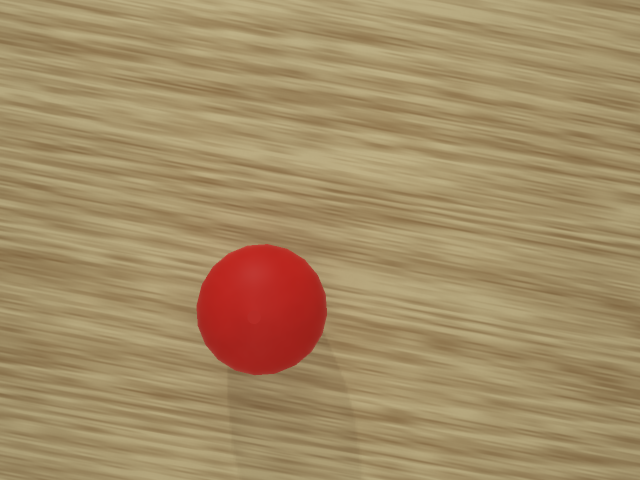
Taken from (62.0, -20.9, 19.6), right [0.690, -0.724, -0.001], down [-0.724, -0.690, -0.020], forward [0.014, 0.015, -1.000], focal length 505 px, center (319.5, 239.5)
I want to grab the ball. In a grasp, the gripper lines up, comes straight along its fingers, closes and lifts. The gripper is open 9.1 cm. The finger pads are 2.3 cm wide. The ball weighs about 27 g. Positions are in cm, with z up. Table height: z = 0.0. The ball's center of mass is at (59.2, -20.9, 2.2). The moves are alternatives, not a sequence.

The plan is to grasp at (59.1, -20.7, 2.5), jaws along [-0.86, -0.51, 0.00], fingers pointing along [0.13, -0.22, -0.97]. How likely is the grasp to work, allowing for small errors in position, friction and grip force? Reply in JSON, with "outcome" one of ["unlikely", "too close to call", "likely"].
{"outcome": "likely"}

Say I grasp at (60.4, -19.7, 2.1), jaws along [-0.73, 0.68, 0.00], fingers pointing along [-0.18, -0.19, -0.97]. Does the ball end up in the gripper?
Yes

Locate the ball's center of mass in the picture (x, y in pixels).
(262, 308)

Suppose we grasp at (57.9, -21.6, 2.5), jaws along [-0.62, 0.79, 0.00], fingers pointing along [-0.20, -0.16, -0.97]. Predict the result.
It's held firmly, and lifts cleanly.

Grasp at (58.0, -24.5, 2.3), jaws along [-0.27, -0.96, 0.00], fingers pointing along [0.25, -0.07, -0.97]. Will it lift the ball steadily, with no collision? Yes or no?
No

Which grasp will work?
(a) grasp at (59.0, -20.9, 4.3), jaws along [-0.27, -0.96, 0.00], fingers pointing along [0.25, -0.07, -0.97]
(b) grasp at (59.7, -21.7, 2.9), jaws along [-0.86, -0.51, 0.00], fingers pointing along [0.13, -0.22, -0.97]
(b)

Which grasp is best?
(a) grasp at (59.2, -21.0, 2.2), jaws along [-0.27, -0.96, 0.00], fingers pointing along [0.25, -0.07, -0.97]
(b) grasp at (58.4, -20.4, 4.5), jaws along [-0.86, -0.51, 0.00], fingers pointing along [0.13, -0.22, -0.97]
(a)
